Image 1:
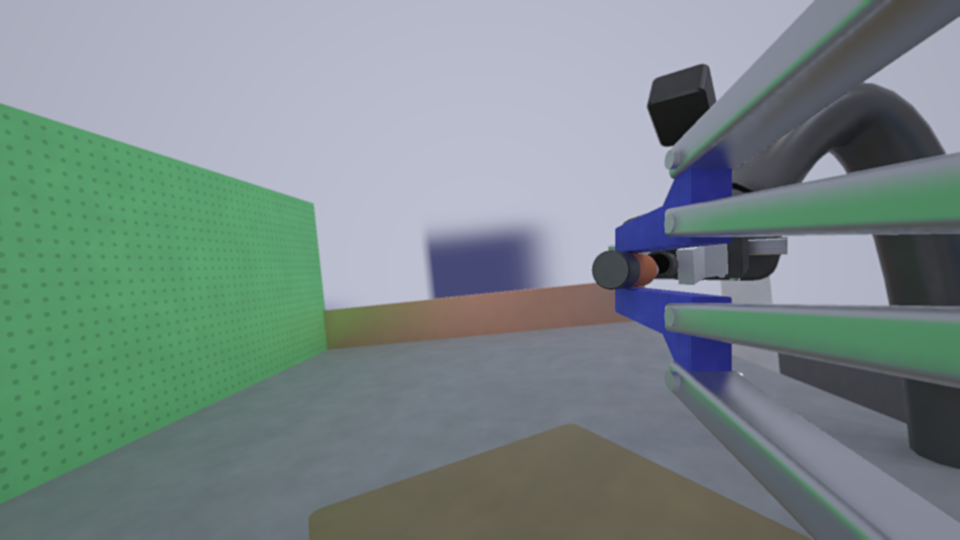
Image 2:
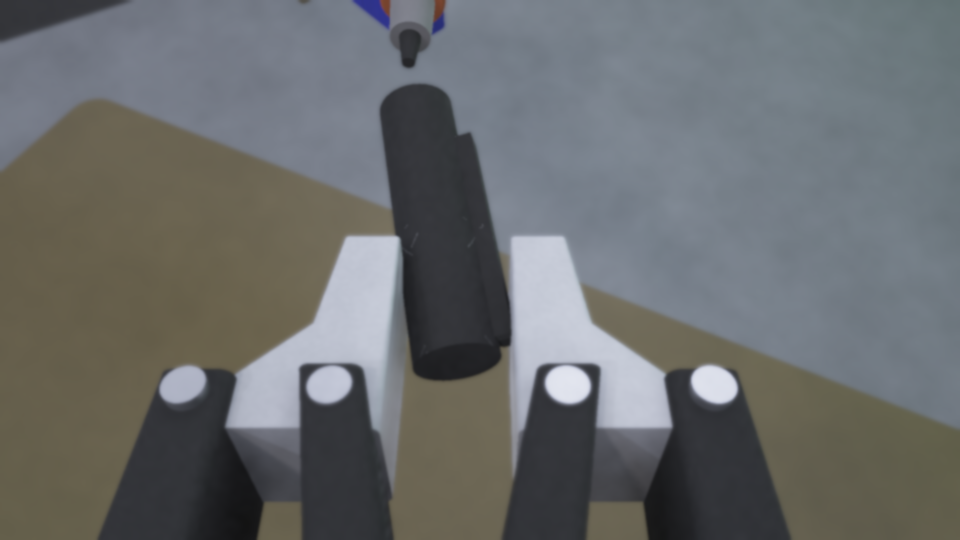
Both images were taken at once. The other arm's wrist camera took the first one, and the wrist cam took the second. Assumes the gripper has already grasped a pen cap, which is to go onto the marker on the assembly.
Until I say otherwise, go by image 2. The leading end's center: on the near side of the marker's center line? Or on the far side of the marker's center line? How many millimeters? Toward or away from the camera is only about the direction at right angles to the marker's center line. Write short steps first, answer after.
Image 2: leading end at (415, 109), marker at (408, 63)
Image 1: leading end at (657, 264), marker at (653, 269)
Let g be the gap along the axis, d the offset away from image 2's camera, and s the offset to the right in image 2
s ≈ 1.7 mm
In image 2 it looks 6.9 mm out along the axis: 0.69 g + 0.72 d - 0.01 s = 6.9
In image 1 it looks -2.6 mm across the axis (down is positive): 0.99 d + 0.13 s = -2.6
Solving: g = 13.0 mm, d = -2.8 mm
Answer: Near side, 2.8 mm

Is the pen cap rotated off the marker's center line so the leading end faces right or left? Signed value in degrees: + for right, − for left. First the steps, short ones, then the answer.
Leading end at (415, 109)
30 mm back along its center line: (441, 268)
If it were straight, that would be at (405, 271)
The difference has a component of 35.7 px right
At about 7.23 px/mm, that's 35.7 / 7.23 = 4.9 mm
Its back end leans asin(4.9 / 30) = 9° that way, so its leading end points left
Answer: -9

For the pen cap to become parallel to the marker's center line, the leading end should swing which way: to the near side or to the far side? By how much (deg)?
Near side, 1 degree

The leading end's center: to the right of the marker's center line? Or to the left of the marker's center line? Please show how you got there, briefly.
Leading end at (415, 109), marker at (408, 63)
Gap along the axis ≈ 12.9 mm
Pushed straight on, it lands at (419, 51)
Its miss has a component of 10.1 px right
Scale that way ≈ 5.9 px/mm
Offset = 10.1 / 5.9 = 1.7 mm
Answer: Right
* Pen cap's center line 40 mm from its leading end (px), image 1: (667, 264)
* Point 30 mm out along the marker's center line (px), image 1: (673, 269)
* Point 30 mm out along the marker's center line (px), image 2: (398, 205)
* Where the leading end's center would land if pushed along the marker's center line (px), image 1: (647, 263)

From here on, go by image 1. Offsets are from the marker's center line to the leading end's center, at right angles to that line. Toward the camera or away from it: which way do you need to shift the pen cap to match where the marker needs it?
Toward

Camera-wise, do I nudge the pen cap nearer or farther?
nearer
